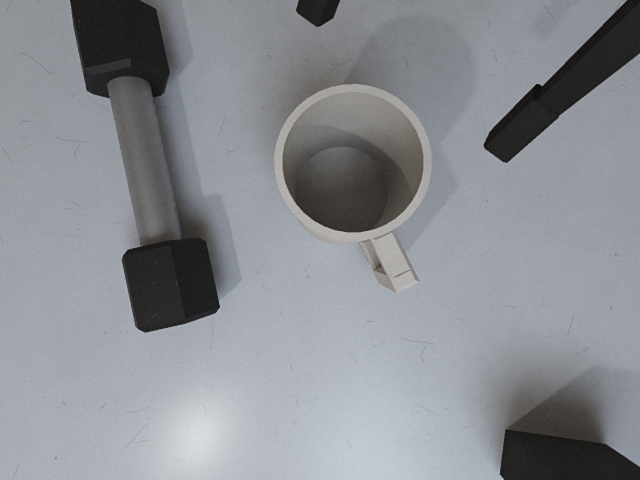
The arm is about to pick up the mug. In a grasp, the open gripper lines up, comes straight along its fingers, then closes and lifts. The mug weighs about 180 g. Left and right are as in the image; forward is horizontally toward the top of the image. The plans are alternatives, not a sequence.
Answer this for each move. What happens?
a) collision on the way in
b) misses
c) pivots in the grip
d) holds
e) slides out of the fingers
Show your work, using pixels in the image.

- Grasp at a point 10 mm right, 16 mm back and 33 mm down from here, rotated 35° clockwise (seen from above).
Open fingertips: [385, 74] and [438, 224]
Their height above the table: 79 mm
Way in: clear.
The fingers overlap it by 10 mm from their tips.
They meet a corner or a slope.
That's too steep for friction to hold.
Answer: e

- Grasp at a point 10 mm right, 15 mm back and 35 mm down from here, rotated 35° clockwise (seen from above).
Open fingertips: [383, 74] and [436, 222]
Their height above the table: 77 mm
Way in: clear.
The fingers overlap it by 12 mm from their tips.
They meet a corner or a slope.
That's too steep for friction to hold.
Answer: e

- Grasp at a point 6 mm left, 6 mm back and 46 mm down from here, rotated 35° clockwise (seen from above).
Open fingertips: [347, 66] and [396, 204]
Their height above the table: 66 mm
Way in: a finger hits the mug at [425, 193].
Answer: a

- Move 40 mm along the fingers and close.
Open fingertips: [295, 106] and [424, 200]
Their height above the table: 79 mm
Way in: clear.
The fingers overlap it by 15 mm from their tips.
Width at the pads: 66 mm
Once gripped, the pads press on it head-on.
Weight: about 180 g
Center of mass: [350, 193]
The pads can hold that.
Answer: d

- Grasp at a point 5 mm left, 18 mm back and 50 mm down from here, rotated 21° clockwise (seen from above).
Open fingertips: [334, 101] and [413, 223]
Their height above the table: 62 mm
Way in: clear.
The fingers overlap it by 33 mm from their tips.
Width at the pads: 63 mm
Once gripped, the pads press on it about 20° from head-on.
Weight: about 180 g
Center of mass: [350, 193]
The pads can hold that.
Answer: d
